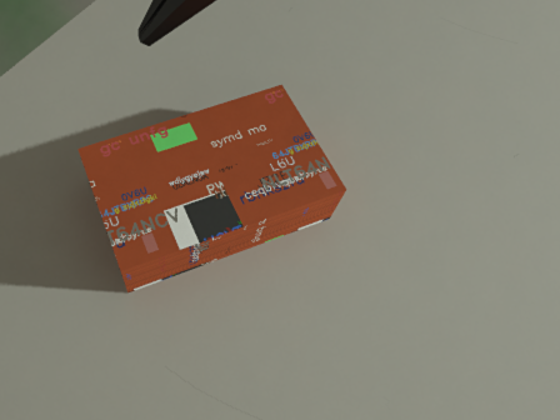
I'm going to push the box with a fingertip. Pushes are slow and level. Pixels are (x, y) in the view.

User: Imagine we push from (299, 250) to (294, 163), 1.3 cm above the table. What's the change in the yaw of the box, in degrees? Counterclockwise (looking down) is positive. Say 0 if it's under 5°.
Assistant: 29
